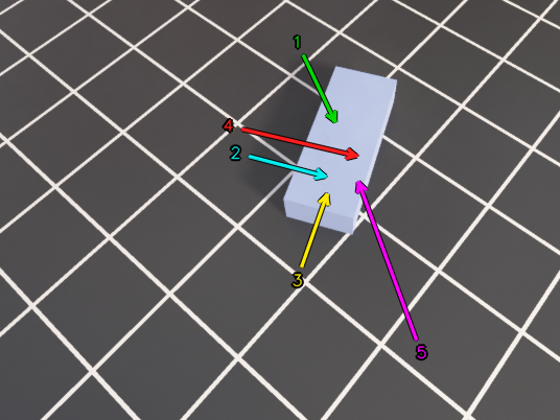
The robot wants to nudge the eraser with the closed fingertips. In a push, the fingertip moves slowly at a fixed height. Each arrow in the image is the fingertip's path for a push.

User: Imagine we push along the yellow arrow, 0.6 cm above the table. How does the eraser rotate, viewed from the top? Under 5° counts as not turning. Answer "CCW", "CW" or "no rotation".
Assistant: no rotation
